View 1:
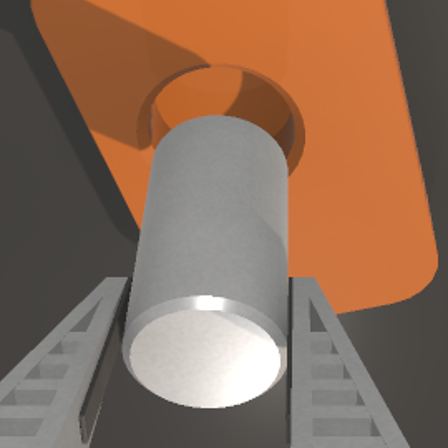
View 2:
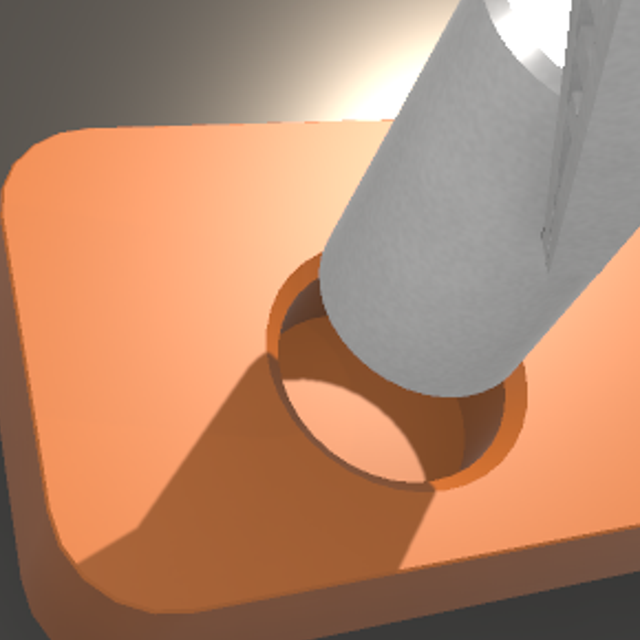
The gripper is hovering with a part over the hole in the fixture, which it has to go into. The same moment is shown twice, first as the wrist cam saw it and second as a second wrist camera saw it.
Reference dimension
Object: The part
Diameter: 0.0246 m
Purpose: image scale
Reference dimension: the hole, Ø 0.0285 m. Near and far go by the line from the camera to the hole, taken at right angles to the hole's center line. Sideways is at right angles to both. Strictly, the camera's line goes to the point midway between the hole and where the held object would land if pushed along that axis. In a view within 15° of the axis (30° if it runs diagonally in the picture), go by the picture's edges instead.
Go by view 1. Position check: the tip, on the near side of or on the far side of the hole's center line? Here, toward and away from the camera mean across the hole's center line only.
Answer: Near side
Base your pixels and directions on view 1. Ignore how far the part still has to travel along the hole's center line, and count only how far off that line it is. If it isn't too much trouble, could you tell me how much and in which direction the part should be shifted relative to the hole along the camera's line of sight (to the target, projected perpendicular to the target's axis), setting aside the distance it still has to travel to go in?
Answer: 1.9 mm away from the camera
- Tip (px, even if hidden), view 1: (220, 167)
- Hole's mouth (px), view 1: (221, 137)
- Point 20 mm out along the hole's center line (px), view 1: (216, 203)
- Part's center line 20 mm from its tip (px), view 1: (214, 240)
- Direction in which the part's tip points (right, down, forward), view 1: [-0.01, -0.70, 0.72]
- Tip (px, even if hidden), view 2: (422, 300)
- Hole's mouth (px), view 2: (399, 359)
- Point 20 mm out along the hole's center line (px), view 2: (466, 267)
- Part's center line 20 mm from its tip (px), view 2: (495, 195)
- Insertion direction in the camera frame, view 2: [-0.30, 0.61, 0.73]
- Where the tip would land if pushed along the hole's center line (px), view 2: (384, 353)
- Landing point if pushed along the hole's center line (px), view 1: (223, 129)
